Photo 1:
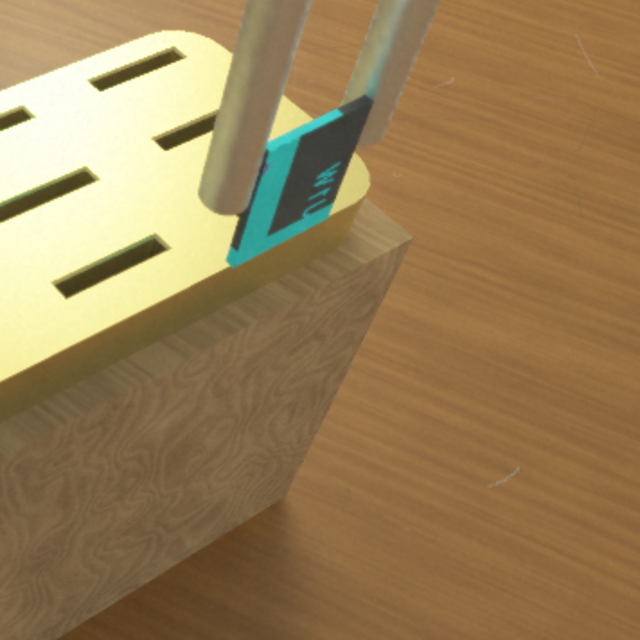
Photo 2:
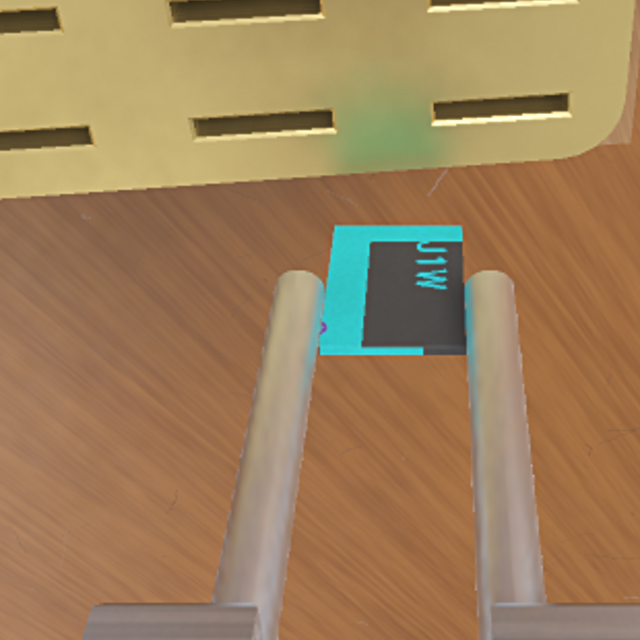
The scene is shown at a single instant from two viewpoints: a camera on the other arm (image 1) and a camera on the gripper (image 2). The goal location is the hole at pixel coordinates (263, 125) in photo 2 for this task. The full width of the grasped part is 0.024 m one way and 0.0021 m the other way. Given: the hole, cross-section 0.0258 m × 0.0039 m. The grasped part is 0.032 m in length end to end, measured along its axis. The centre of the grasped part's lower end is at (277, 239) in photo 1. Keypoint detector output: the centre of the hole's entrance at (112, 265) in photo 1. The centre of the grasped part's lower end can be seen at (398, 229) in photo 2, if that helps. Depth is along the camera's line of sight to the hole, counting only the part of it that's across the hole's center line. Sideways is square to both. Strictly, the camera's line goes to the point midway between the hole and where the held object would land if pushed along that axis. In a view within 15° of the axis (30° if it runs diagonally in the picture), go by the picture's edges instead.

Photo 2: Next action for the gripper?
Tilt the grasped part's tail end 5° right and 2° to the near side, pivoting on its leading end. Shift the grasped part 26 mm left and 16 mm to the near side. Then guide it straight in.
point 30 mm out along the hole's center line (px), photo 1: (139, 153)
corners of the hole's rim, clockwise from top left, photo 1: (54, 283), (155, 235), (167, 247), (66, 296)
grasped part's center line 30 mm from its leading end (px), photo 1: (315, 130)
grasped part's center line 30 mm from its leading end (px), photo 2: (393, 342)
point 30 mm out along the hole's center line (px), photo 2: (251, 217)
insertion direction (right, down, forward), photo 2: [-0.08, -0.57, 0.82]
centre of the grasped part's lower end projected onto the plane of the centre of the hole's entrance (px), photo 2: (395, 195)
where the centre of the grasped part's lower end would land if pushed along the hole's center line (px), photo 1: (262, 279)
